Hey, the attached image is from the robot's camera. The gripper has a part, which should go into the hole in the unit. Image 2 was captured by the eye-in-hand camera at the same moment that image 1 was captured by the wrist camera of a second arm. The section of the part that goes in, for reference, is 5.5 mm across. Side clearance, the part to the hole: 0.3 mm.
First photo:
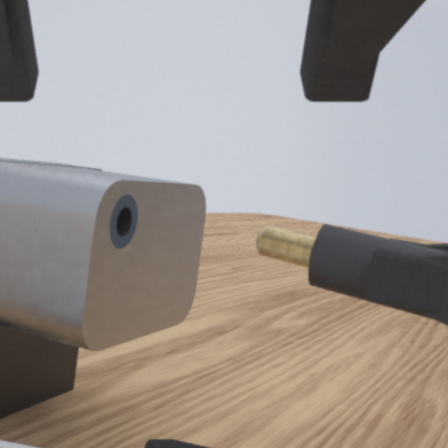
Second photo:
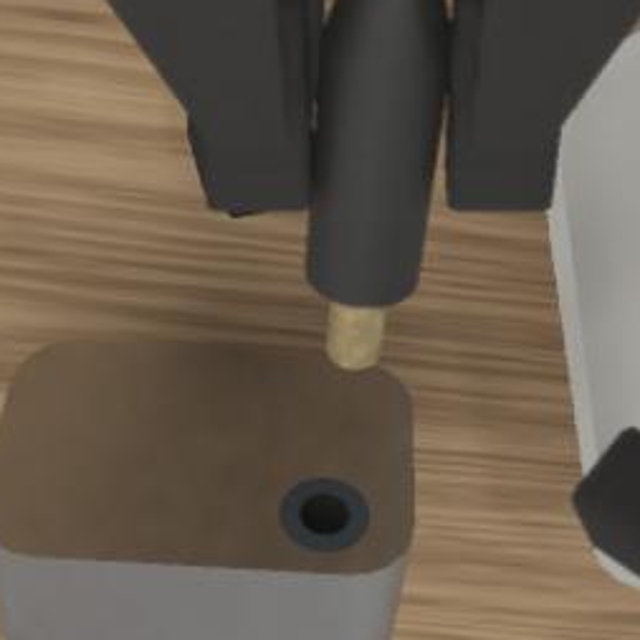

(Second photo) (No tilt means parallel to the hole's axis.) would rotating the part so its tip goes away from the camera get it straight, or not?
yes
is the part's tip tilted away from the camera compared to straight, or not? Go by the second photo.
no
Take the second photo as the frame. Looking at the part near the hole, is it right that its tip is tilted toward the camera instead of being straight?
Yes
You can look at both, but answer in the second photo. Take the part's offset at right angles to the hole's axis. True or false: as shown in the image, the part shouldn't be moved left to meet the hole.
False
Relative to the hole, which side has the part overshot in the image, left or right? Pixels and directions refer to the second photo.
Right
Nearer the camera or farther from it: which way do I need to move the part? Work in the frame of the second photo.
Farther from it.
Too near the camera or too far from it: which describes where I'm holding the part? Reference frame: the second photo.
Too near the camera.
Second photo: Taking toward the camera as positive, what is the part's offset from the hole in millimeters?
1.2 mm
